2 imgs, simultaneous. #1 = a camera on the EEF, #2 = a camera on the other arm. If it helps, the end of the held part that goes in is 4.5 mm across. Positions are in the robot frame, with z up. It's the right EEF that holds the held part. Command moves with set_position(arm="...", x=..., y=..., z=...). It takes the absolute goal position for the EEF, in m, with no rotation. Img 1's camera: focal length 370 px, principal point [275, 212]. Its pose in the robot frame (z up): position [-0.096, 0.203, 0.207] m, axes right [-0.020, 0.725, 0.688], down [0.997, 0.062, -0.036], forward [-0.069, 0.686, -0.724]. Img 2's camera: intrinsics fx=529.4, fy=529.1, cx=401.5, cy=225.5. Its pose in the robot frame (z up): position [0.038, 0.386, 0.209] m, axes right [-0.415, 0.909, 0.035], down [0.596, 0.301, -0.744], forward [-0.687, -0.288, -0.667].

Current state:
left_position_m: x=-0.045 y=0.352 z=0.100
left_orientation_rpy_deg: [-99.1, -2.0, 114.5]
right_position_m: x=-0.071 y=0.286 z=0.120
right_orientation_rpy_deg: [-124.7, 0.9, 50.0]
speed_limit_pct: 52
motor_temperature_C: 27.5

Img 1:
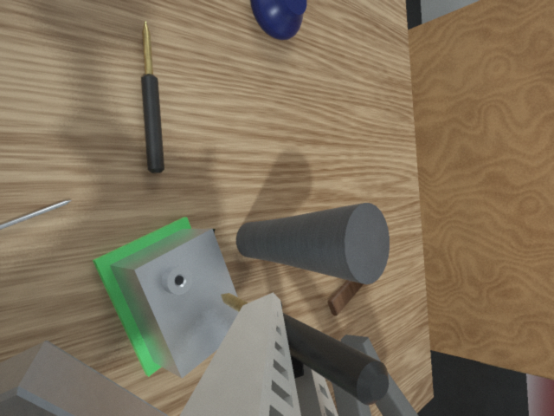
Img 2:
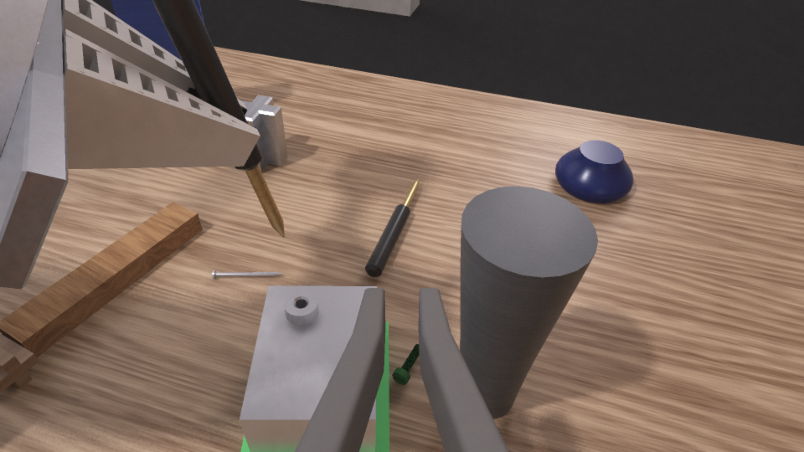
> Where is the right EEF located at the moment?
x=-0.071 y=0.286 z=0.120
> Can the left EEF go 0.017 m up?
set_position(arm="left", x=-0.045, y=0.352, z=0.117)
